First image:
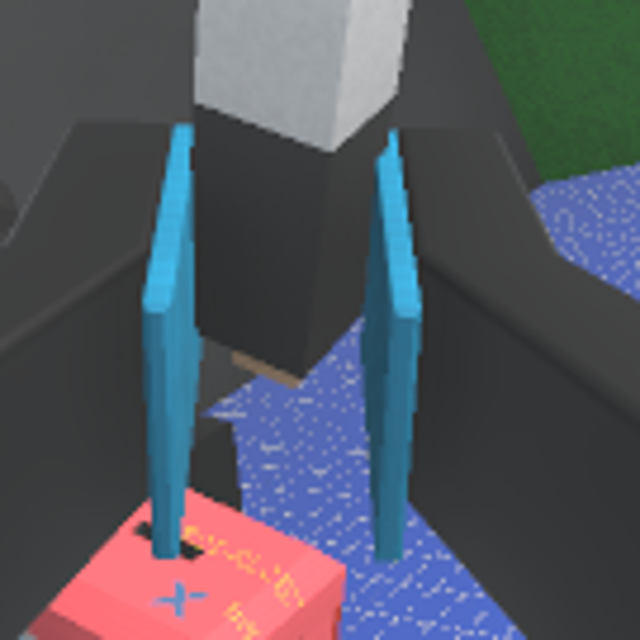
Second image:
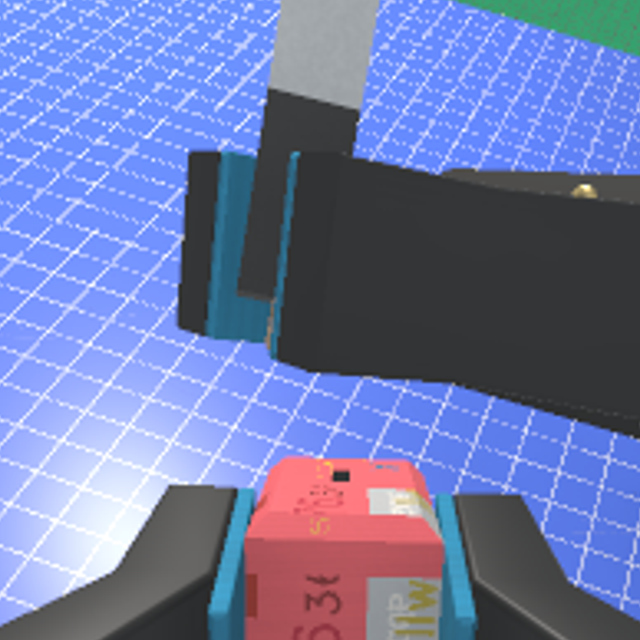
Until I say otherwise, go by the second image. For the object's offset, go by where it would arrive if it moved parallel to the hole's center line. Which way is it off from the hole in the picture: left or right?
Left

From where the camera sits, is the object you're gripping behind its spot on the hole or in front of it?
Behind

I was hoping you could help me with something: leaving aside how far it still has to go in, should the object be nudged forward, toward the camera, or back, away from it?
forward

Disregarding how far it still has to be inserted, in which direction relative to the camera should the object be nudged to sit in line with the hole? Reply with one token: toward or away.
toward

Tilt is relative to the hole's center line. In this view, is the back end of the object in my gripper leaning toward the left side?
No

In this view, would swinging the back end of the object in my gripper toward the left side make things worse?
No

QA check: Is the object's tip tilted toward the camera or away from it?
The tip is tilted 7° toward the camera.

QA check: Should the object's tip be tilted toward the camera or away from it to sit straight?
The tip should be tilted 7° away from the camera.

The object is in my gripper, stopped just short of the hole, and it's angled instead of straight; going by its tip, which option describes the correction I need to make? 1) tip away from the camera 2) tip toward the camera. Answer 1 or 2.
1
